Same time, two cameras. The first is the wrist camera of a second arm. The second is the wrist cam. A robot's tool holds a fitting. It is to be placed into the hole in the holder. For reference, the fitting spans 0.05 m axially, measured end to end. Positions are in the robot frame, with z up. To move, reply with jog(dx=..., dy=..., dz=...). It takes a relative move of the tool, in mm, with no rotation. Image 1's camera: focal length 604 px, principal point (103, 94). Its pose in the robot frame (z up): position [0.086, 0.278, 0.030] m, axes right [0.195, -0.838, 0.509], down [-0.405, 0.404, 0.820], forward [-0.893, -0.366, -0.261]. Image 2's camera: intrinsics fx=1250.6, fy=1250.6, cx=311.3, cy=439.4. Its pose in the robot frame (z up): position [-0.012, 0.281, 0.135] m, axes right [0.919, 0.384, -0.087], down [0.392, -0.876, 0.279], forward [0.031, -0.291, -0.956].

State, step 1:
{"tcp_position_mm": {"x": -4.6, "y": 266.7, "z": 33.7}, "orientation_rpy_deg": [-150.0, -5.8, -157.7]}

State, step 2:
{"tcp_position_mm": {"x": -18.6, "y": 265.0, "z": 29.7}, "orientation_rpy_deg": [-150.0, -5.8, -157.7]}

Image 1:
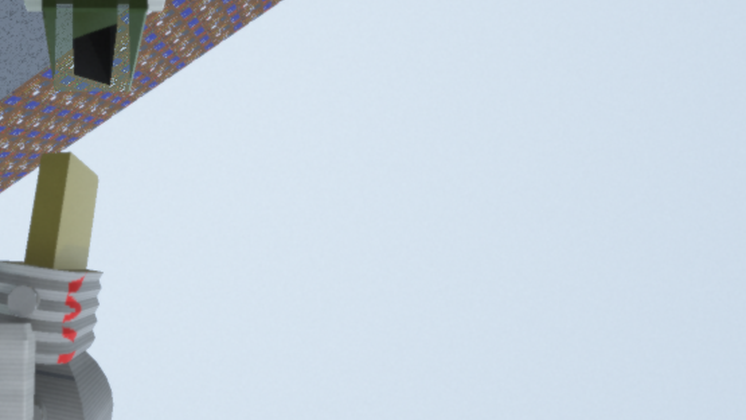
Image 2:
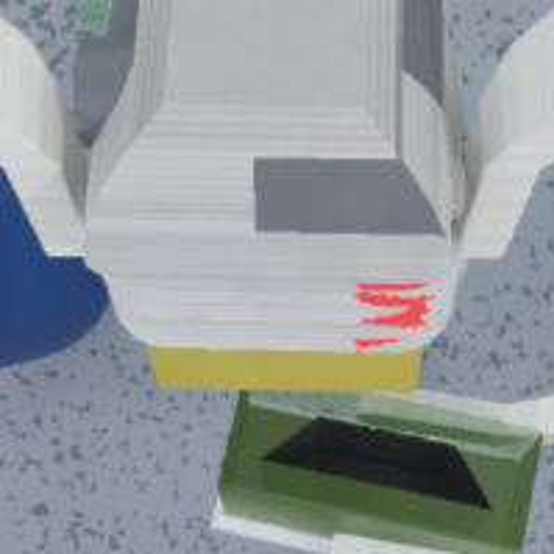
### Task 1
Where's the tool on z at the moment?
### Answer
29.7
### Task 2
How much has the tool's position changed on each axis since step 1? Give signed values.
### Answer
{"x": -14.0, "y": -1.7, "z": -4.0}
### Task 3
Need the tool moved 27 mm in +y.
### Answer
jog(dx=0.0, dy=27.0, dz=0.0)
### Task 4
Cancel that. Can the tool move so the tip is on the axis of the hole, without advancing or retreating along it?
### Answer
jog(dx=12.2, dy=-1.0, dz=2.1)
